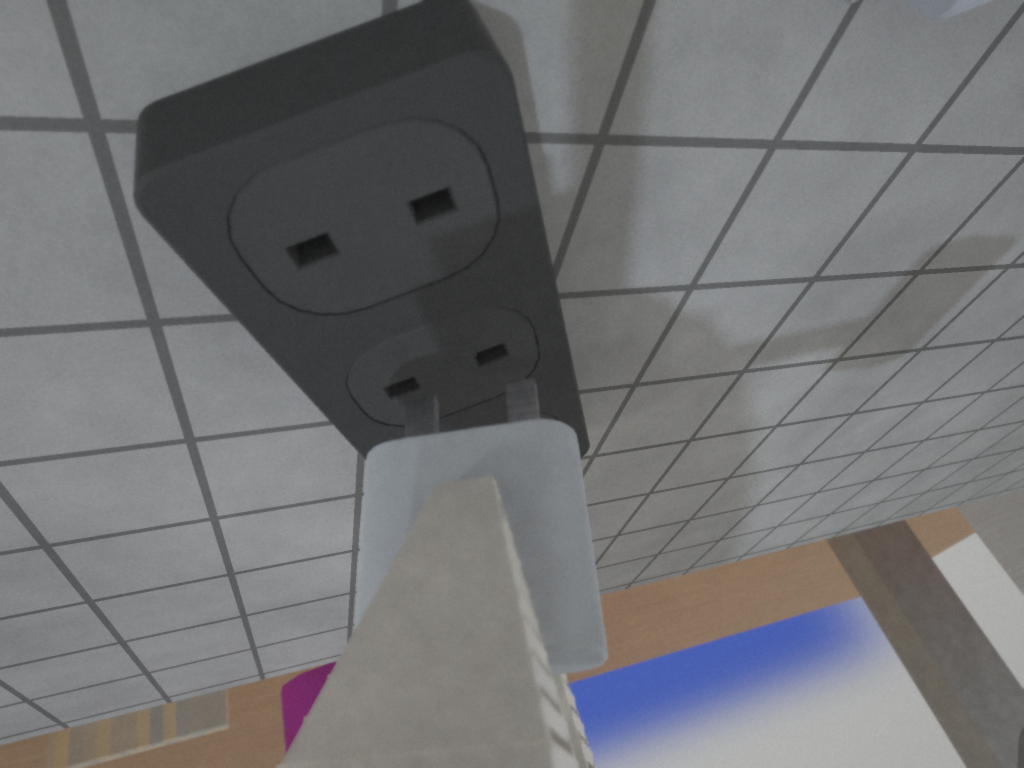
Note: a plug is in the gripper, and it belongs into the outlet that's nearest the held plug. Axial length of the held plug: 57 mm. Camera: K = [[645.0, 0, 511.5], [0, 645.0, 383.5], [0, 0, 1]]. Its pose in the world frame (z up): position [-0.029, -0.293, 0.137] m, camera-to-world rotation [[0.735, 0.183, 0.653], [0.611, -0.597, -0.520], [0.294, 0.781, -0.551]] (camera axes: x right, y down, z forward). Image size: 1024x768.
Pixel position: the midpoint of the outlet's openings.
[447, 371]

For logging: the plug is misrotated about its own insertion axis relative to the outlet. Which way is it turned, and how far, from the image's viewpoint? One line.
clockwise 2 degrees

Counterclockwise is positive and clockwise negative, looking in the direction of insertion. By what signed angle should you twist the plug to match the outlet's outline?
+2°

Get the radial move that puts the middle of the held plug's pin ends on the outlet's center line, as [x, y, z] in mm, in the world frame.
[0.3, -5.6, 0.0]

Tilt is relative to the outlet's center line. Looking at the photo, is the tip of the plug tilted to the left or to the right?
To the right.

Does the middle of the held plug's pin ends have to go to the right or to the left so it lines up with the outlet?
Left

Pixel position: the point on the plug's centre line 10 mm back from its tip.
[472, 430]

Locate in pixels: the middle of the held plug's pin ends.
[471, 391]

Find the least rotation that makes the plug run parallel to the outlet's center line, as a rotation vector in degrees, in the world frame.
[-9, 10, 0]

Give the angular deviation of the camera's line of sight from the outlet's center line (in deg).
54

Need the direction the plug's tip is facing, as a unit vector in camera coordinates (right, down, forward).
[-0.07, -0.82, 0.57]

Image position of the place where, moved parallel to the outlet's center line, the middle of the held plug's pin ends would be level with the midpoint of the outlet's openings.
[460, 356]

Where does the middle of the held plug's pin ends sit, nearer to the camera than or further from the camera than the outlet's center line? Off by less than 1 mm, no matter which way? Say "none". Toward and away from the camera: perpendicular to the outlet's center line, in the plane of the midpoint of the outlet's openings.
Nearer

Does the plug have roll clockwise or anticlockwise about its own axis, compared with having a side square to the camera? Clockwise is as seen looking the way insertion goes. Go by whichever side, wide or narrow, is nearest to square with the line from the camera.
Anticlockwise

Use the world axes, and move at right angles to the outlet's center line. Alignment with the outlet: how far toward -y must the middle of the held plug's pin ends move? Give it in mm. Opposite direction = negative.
6

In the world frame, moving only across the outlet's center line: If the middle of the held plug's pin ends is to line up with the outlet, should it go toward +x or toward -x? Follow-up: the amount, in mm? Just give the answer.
0 mm
